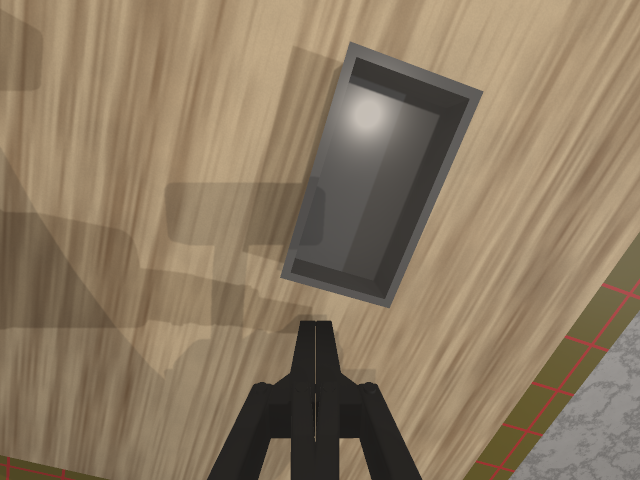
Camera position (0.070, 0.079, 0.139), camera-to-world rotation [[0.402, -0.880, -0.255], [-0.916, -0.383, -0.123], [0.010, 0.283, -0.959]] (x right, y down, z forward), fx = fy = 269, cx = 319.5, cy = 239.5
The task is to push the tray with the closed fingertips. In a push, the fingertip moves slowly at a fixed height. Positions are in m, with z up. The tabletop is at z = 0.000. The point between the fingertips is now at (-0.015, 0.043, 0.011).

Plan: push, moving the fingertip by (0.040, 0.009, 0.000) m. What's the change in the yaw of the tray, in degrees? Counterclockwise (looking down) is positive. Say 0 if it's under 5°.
0

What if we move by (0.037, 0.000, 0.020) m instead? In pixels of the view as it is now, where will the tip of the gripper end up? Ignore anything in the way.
(348, 298)
